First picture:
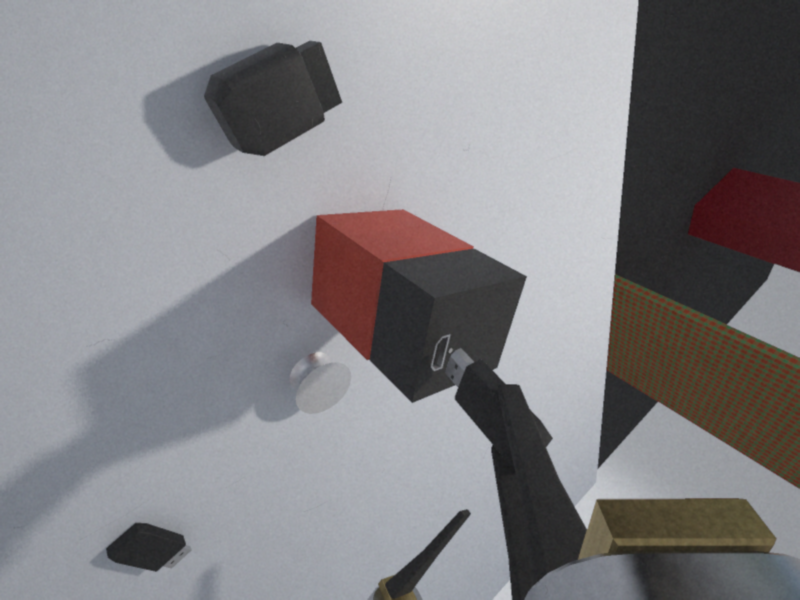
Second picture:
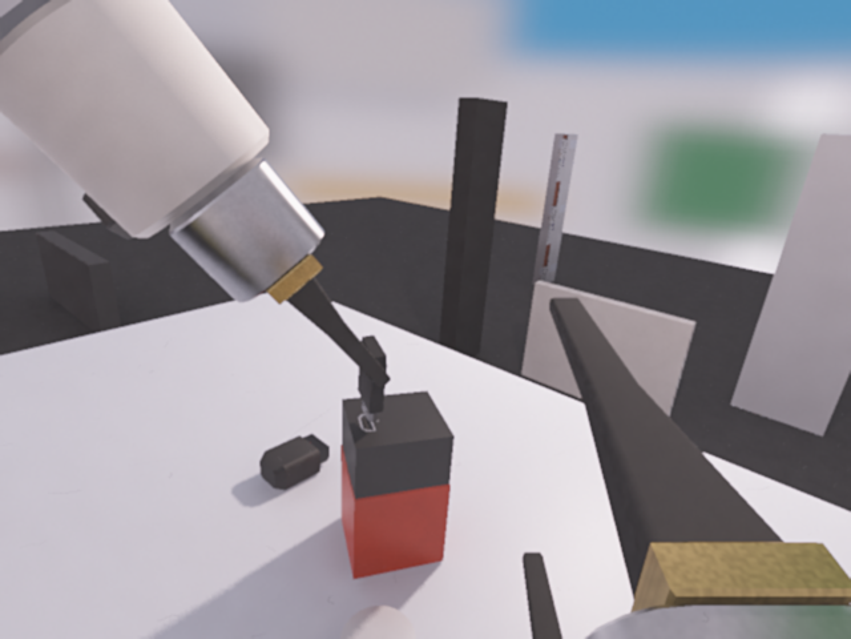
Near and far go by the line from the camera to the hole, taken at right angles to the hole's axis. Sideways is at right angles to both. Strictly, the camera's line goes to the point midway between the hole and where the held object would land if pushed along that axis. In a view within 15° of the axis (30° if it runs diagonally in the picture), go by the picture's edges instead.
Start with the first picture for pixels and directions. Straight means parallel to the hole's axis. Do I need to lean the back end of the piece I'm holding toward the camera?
Yes.
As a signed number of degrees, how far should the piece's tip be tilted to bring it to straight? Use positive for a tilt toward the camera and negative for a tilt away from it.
-7°
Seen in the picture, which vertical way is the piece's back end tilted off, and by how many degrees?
Down, 8°
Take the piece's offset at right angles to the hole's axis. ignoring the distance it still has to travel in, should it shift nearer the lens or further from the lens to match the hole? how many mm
nearer the lens, 1.2 mm
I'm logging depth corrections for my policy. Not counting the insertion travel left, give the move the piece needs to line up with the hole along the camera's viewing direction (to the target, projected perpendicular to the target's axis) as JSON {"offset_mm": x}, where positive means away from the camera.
{"offset_mm": -1.2}
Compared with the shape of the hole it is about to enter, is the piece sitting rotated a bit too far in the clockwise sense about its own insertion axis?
No
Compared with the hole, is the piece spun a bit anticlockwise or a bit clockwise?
anticlockwise
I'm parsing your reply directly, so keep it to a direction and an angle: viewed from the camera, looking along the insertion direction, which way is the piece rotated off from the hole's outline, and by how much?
counterclockwise 9°
